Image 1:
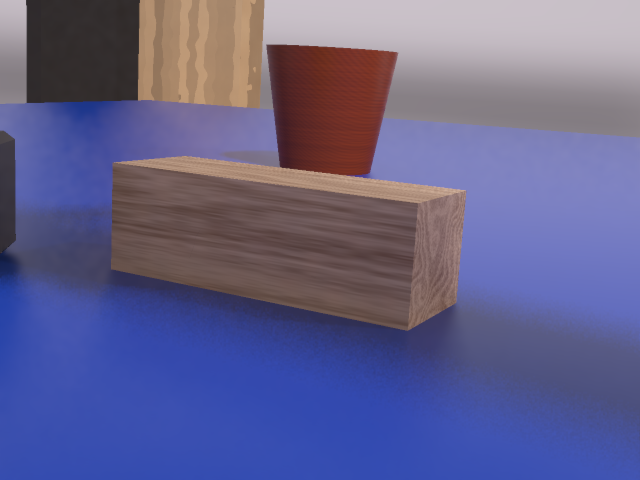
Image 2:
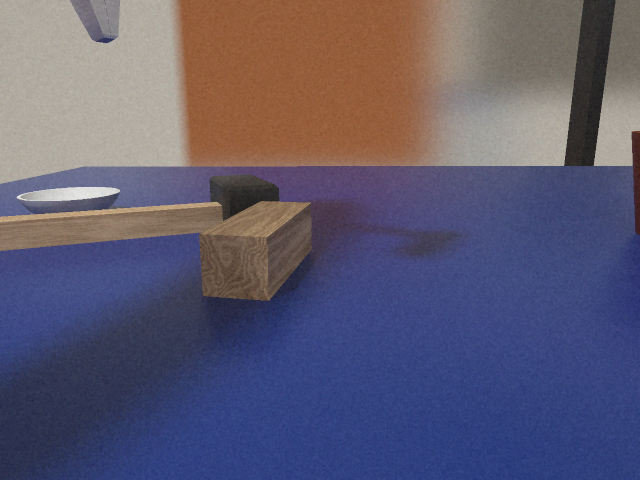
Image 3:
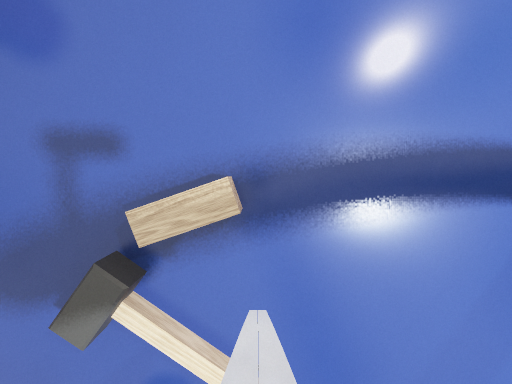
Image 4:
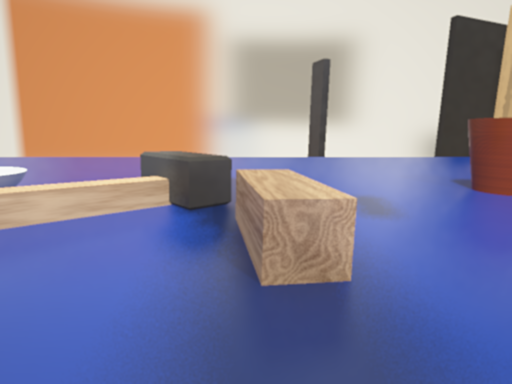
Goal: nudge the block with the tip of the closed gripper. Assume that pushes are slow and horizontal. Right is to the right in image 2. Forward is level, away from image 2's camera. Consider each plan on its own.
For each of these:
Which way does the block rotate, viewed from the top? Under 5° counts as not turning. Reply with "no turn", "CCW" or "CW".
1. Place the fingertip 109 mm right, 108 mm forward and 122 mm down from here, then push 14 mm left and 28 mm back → no turn
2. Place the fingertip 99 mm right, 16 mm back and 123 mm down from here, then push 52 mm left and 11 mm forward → CW
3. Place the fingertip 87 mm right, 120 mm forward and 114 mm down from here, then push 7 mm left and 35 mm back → no turn
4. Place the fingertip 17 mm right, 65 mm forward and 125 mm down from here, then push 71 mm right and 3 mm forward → CW
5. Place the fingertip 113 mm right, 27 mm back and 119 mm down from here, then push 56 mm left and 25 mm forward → CW
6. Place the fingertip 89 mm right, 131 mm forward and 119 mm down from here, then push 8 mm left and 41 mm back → no turn
